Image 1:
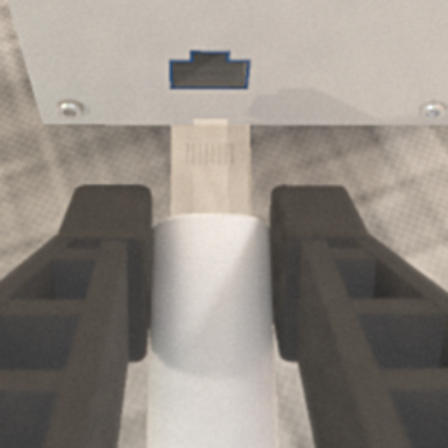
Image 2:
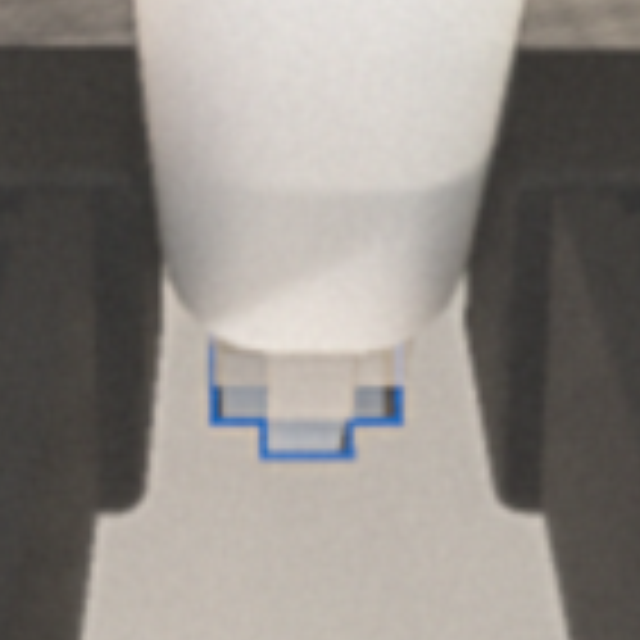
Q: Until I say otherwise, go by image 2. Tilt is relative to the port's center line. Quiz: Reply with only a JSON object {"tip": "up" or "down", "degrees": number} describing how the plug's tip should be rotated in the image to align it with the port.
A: {"tip": "up", "degrees": 9}
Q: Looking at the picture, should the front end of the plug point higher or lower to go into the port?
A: higher
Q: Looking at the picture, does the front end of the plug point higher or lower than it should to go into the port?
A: lower
